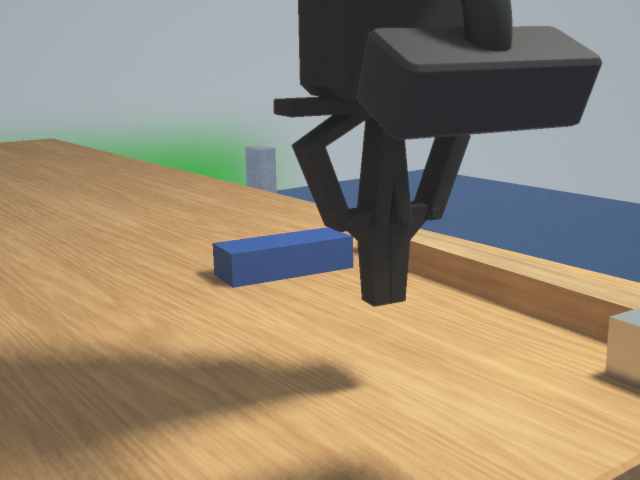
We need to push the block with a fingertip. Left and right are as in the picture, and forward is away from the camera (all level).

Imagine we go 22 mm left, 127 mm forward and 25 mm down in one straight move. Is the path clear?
Yes
